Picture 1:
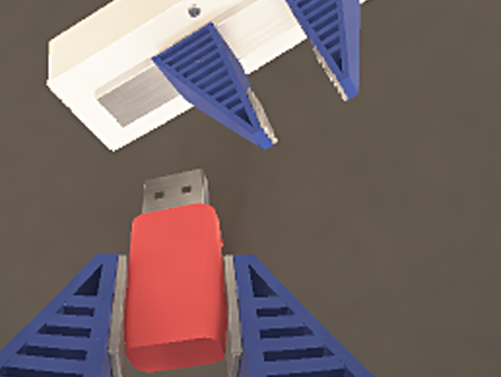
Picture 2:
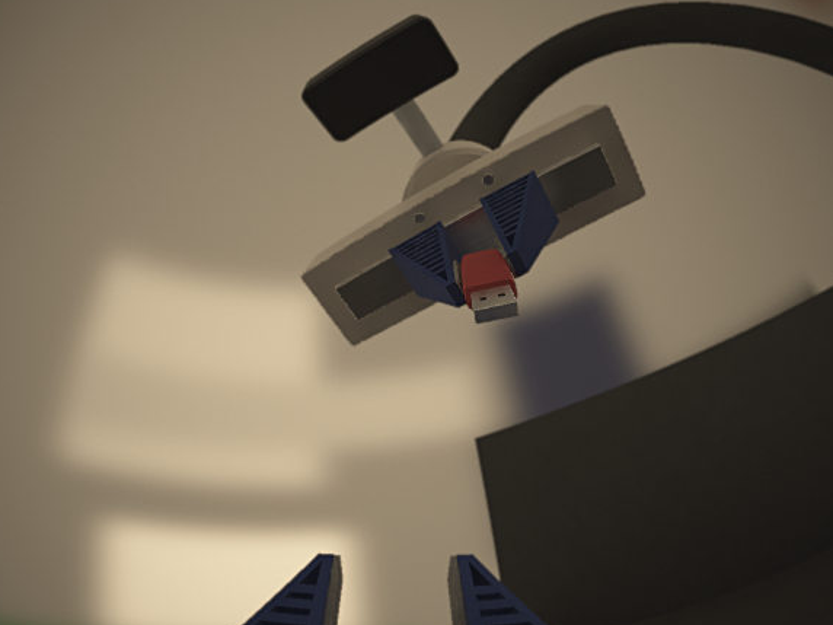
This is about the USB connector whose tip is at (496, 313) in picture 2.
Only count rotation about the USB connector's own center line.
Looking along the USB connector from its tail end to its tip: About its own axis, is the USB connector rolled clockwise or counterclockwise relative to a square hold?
counterclockwise
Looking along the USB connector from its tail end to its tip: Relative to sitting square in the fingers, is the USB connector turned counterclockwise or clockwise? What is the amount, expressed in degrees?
counterclockwise, 16°
